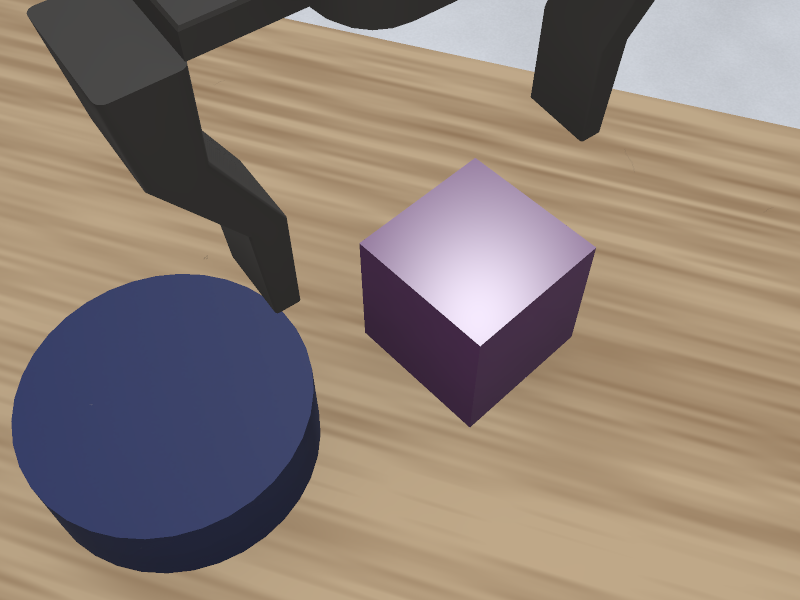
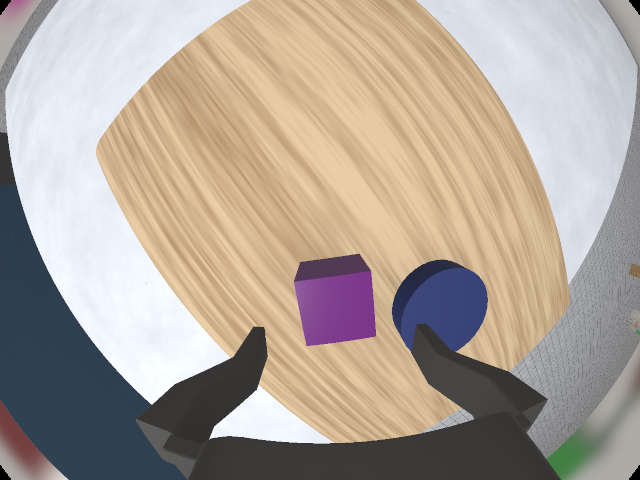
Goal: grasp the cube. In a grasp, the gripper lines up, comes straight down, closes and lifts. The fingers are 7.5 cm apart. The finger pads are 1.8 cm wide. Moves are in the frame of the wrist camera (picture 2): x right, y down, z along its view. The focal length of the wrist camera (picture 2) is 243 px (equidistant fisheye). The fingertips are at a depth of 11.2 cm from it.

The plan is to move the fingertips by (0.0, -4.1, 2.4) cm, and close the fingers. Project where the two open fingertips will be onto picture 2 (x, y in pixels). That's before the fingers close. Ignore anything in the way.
(272, 258) and (401, 258)

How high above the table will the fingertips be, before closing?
1.0 cm

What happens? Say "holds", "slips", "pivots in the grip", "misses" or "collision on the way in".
holds

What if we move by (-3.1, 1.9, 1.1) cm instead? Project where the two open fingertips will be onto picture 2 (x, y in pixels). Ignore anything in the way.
(221, 359) and (349, 365)

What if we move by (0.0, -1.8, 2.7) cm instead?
(274, 296) and (400, 295)

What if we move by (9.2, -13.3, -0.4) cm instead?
(437, 93) and (527, 118)

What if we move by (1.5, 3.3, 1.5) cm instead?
(300, 381) and (421, 374)

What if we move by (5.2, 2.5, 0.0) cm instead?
(367, 383) and (483, 363)

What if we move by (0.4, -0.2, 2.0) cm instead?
(280, 326) and (408, 323)

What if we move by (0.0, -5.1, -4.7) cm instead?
(225, 242) and (474, 242)
